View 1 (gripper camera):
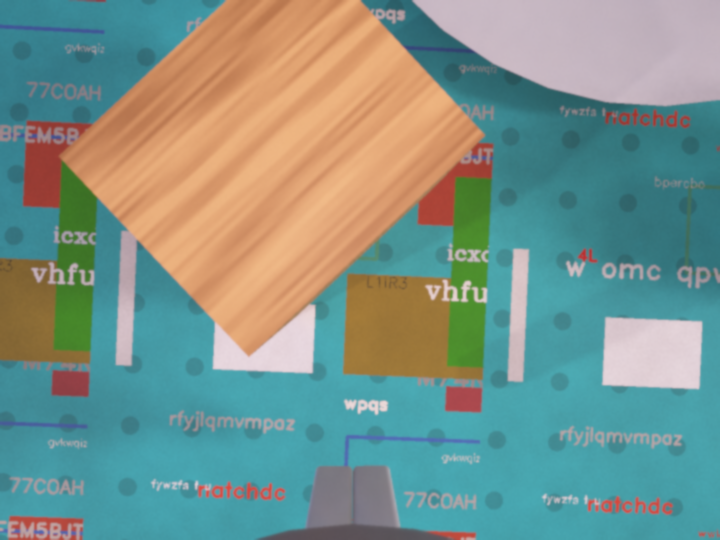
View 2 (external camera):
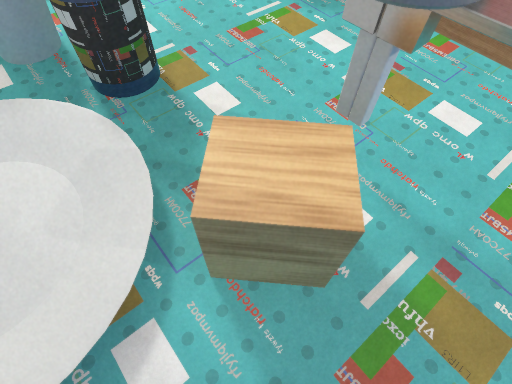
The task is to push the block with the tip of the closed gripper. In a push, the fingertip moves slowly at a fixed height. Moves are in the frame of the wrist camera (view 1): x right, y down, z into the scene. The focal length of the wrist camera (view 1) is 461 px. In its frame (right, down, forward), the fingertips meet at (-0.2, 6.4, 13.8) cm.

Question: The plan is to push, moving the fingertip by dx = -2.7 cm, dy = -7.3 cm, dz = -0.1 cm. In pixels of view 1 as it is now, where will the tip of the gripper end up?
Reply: (263, 241)

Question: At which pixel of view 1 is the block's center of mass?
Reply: (295, 180)

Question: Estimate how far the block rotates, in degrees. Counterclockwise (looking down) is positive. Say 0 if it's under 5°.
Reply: -21

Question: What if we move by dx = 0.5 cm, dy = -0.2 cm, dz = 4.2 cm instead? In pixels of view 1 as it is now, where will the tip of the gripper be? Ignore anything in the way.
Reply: (366, 429)
